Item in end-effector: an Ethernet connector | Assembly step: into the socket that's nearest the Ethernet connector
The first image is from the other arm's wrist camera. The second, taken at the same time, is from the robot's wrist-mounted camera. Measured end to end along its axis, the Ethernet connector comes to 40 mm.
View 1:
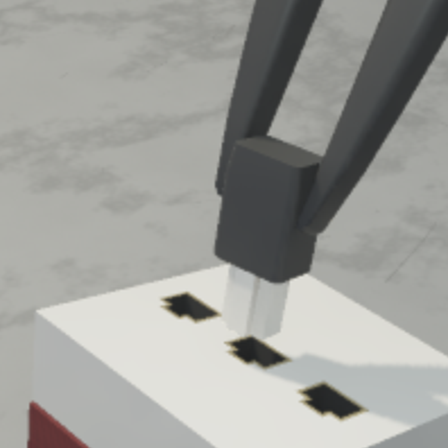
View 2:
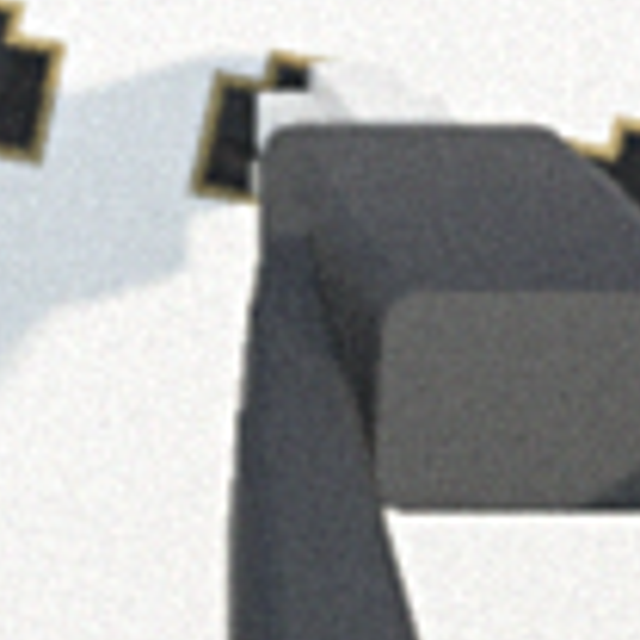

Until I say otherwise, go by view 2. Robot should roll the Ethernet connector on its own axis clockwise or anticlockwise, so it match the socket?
clockwise

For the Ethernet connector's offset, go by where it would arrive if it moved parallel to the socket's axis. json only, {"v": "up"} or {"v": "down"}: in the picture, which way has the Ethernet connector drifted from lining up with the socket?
{"v": "up"}

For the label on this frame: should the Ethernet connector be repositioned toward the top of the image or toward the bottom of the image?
Bottom

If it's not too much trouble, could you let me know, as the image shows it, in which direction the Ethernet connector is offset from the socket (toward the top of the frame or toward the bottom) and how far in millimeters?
Toward the top of the frame, 2.5 mm

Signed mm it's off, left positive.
-1.4 mm

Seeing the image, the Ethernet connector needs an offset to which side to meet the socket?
The left

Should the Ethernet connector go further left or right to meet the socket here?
left

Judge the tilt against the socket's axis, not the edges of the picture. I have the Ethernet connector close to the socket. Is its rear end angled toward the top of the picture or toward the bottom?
Bottom

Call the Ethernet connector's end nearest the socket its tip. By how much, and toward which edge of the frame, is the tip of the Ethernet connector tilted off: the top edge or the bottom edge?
3° toward the top edge

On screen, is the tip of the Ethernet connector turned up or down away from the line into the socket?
up
